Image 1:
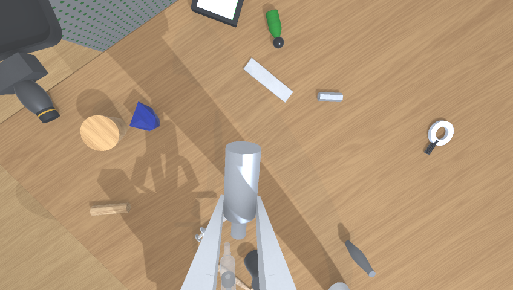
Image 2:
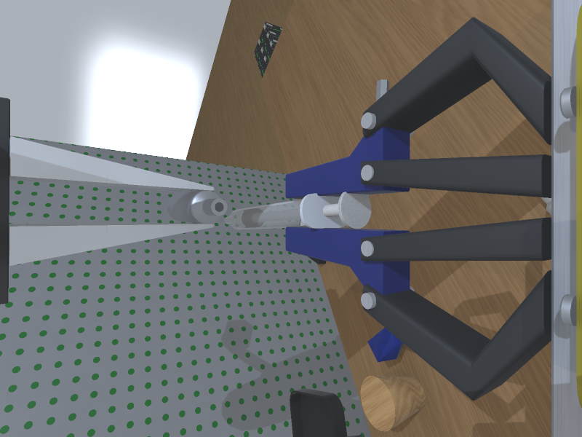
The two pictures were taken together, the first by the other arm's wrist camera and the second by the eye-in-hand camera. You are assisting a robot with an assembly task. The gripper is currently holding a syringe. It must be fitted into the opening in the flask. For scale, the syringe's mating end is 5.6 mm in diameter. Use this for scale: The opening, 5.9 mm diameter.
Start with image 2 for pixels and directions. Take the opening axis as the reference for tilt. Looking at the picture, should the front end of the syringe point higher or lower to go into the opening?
higher
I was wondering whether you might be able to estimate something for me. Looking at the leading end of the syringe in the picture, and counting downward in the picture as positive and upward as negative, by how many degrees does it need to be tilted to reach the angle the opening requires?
-4°
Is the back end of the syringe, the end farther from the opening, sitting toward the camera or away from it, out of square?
Toward the camera
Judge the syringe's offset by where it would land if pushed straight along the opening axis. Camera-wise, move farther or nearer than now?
Nearer
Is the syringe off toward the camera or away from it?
away
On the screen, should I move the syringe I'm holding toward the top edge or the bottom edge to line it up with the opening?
top
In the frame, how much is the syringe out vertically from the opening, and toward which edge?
8.0 mm, toward the bottom edge
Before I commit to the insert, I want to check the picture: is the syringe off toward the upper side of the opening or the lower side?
It's off toward the lower side in the picture.
